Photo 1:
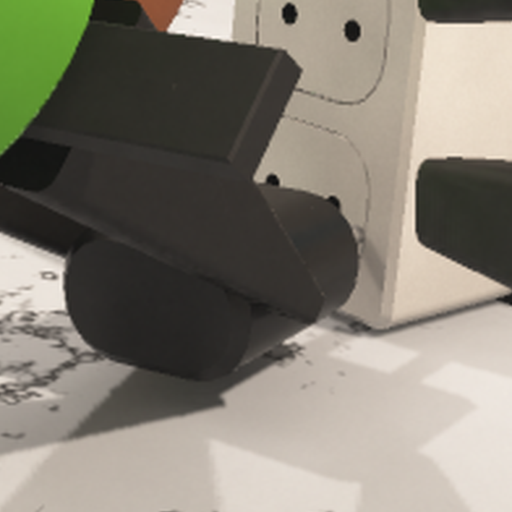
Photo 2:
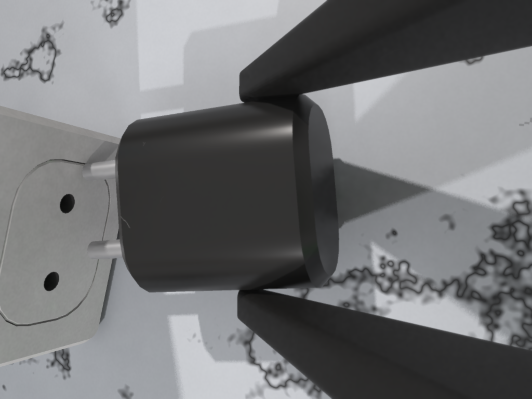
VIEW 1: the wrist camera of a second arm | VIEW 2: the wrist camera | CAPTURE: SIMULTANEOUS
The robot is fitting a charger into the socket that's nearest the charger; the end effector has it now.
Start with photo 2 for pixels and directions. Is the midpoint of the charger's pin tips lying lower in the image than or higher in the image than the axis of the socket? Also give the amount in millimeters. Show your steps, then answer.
Tip at [89, 211], socket at [59, 242]
Gap along the axis ≈ 3.3 mm
Pushed straight in, it lands at [78, 208]
Its miss has a component of 37.9 px up in the image
Scale that way ≈ 4.18 px/mm
Offset = 37.9 / 4.18 = 9.1 mm
Answer: higher, 9.1 mm
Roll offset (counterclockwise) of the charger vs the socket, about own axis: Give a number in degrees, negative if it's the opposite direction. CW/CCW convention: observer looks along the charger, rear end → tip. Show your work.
Across its tip, its midline runs from [86, 164] to [92, 259]
Matched to the socket, that would run from [87, 164] to [90, 259]
So it's rolled about 3° counterclockwise
Answer: +3
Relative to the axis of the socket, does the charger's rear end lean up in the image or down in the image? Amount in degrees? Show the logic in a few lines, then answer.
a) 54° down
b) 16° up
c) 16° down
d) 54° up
Tip at [89, 211]
50 mm back along its center line: [284, 193]
If it were straight, that would be at [277, 261]
The difference has a component of 67.2 px up in the image
At about 4.76 px/mm, that's 67.2 / 4.76 = 14.1 mm
Its rear end leans asin(14.1 / 50) = 16° that way, so its tip points down in the image
Answer: b
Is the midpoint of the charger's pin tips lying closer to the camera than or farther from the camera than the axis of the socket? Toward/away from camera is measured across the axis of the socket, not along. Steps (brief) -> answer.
Photo 2: tip at [89, 211], socket at [59, 242]
Photo 1: tip at [316, 226], socket at [302, 195]
Let g be the gap along the axis, d the offset away from photo 2's camera, and s the offset downward in photo 2
s ≈ -9.1 mm
In photo 2 it looks 3.9 mm out along the axis: 0.75 g + 0.66 d + 0.03 s = 3.9
In photo 1 it looks 6.9 mm across the axis (down is positive): 0.85 d - 0.52 s = 6.9
Solving: g = 3.3 mm, d = 2.6 mm
Answer: farther
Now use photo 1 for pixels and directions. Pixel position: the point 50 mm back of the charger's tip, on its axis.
[175, 292]
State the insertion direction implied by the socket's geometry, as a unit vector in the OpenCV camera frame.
[0.63, -0.07, 0.77]
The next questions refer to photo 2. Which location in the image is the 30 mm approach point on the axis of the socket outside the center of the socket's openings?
[164, 274]
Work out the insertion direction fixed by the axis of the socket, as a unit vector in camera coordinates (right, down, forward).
[-0.91, -0.20, 0.37]
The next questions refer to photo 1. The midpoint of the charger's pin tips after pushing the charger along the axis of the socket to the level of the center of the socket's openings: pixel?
[327, 224]
